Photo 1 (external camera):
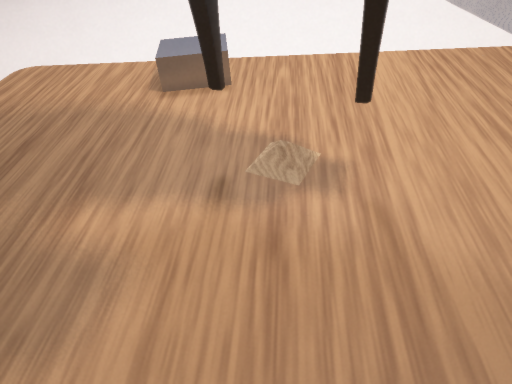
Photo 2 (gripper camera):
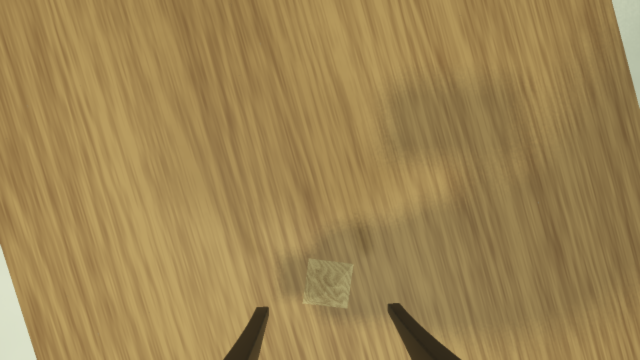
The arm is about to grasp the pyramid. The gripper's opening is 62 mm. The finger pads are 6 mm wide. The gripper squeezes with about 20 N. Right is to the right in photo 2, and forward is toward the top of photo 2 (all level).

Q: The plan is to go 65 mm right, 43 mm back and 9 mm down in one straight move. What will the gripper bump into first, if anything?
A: Nothing
